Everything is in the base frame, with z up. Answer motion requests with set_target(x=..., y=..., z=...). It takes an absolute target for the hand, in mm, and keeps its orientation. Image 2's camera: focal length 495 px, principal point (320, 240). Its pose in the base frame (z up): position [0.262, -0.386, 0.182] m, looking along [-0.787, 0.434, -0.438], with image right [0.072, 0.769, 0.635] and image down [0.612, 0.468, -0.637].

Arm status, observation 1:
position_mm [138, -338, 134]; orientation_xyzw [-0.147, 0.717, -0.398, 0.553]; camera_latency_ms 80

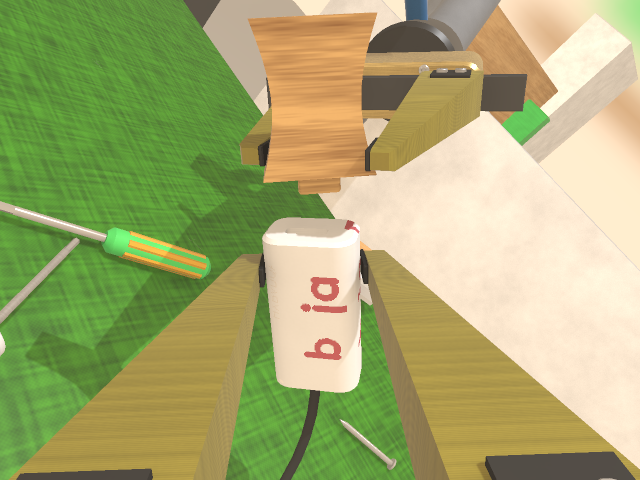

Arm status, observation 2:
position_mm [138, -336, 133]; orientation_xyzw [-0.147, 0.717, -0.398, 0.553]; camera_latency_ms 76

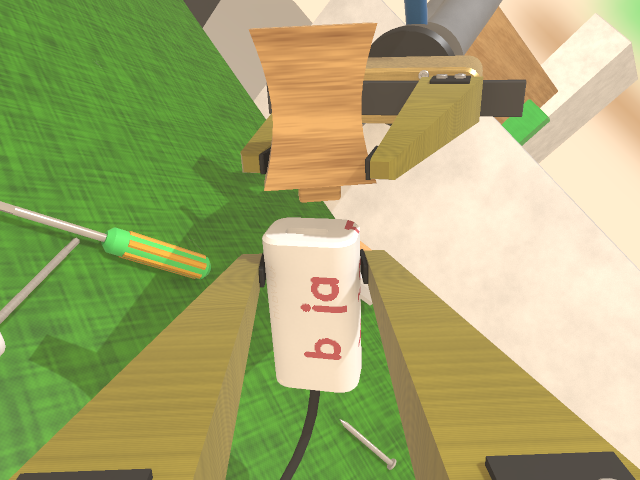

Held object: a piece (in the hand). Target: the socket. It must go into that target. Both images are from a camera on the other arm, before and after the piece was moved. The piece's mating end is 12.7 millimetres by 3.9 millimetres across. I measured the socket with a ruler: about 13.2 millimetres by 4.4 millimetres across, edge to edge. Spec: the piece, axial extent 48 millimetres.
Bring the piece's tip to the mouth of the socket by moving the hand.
set_target(x=142, y=-334, z=124)
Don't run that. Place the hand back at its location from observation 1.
set_target(x=138, y=-338, z=134)
